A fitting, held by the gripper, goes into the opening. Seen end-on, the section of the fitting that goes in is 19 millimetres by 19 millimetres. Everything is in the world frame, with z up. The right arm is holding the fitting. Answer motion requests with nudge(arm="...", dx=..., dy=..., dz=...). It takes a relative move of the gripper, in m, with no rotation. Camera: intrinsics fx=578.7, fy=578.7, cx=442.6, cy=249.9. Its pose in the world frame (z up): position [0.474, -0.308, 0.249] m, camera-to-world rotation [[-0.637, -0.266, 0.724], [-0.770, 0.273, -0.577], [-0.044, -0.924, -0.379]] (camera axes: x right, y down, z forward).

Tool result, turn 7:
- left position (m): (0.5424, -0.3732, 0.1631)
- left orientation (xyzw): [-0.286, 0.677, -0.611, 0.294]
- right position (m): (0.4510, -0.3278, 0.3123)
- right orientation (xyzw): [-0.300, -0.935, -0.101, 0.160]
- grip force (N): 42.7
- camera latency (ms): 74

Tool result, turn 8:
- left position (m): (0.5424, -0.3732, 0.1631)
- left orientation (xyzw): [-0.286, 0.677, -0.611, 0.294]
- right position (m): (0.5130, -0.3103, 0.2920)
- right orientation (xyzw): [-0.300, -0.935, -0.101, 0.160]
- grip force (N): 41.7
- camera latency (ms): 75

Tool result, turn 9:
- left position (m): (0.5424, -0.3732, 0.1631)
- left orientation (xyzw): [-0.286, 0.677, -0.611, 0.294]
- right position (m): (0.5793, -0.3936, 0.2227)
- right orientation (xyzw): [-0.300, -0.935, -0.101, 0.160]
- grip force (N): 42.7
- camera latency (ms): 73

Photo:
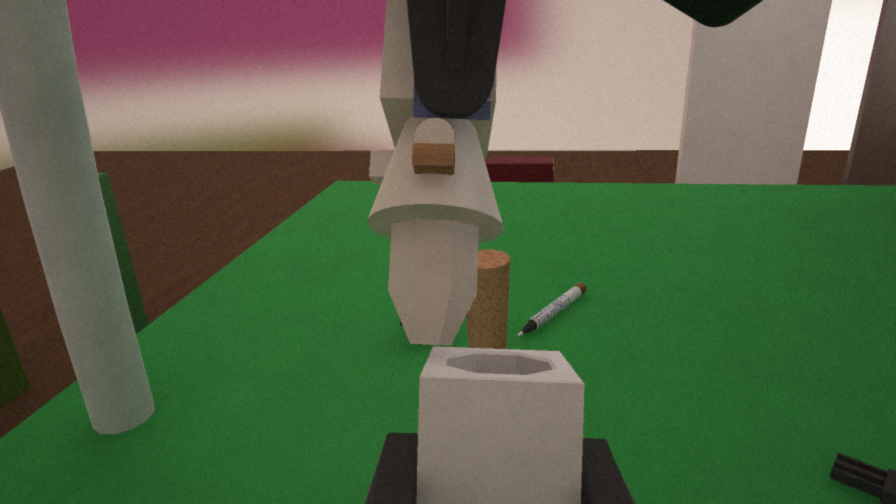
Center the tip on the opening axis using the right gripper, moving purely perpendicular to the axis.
nudge(arm="right", dx=-0.0124, dy=-0.0084, dz=0.0006)
